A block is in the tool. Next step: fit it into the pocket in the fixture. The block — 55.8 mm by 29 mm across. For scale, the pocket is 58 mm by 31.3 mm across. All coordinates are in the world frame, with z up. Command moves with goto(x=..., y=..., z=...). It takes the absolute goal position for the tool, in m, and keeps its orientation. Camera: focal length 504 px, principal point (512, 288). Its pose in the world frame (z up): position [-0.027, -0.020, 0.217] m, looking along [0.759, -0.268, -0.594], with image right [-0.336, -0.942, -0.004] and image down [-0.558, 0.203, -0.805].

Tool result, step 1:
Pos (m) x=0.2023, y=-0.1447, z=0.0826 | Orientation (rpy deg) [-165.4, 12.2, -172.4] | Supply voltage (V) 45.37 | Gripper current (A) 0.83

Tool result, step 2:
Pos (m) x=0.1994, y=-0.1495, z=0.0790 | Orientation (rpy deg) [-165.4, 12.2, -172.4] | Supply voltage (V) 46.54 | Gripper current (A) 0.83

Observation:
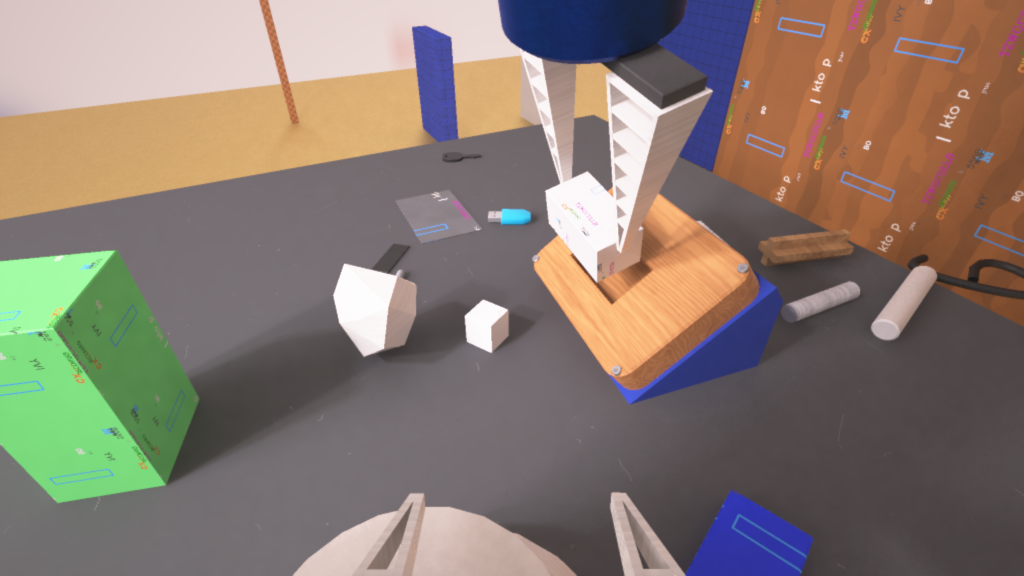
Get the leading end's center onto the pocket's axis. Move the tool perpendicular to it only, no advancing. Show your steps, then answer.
Now at x=0.1994, y=-0.1495, z=0.0790
Move by x=-0.0029, y=0.0005, z=-0.0004
x: 0.1994 - 0.0029 = 0.1965
y: -0.1495 + 0.0005 = -0.1490
z: 0.0790 - 0.0004 = 0.0786
Answer: goto(x=0.1965, y=-0.1490, z=0.0786)

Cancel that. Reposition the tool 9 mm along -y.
goto(x=0.1994, y=-0.1585, z=0.0790)

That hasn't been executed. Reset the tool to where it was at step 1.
goto(x=0.2023, y=-0.1447, z=0.0826)

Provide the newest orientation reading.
[-165.4, 12.2, -172.4]
